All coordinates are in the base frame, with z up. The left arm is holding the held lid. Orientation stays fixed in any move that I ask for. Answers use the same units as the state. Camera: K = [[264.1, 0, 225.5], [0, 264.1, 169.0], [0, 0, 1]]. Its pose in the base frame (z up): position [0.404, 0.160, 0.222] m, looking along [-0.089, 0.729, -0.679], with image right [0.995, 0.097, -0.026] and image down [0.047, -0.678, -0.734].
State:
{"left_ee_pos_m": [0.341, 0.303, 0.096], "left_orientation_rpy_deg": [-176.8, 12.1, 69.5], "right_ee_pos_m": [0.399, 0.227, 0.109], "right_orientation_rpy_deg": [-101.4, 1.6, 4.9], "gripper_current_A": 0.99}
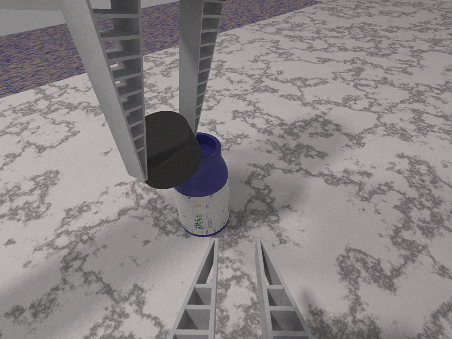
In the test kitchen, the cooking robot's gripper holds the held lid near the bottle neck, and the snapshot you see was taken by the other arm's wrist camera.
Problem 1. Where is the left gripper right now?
[0.341, 0.303, 0.096]

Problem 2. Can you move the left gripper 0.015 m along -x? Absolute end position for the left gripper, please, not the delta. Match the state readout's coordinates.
[0.326, 0.303, 0.096]
